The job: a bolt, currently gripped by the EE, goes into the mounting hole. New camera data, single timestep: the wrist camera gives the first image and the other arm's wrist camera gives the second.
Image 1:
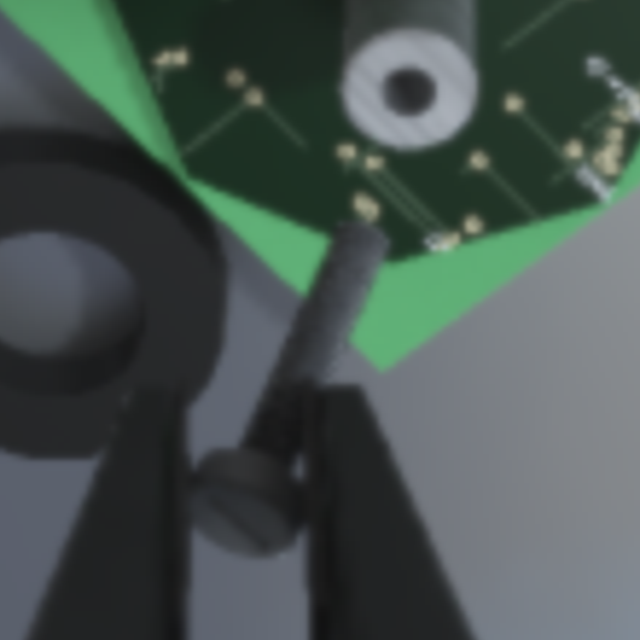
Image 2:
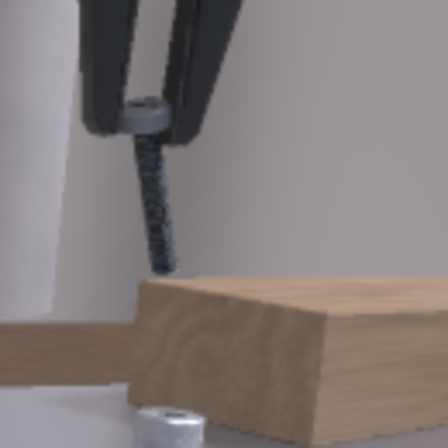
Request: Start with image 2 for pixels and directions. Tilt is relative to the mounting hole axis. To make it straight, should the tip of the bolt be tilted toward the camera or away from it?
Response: The tip should be tilted 20° toward the camera.
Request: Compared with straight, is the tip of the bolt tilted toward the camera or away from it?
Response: The tip is tilted 20° away from the camera.
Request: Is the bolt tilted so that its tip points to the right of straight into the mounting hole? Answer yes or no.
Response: yes
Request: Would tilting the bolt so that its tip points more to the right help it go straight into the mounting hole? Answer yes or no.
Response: no
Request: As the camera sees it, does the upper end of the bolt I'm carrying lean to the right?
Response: No
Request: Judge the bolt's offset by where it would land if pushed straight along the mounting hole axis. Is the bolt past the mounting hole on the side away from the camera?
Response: No
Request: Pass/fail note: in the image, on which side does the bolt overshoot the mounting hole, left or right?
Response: Left
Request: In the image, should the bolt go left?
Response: No
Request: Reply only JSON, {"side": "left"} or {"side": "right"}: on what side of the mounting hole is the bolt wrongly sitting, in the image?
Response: {"side": "left"}
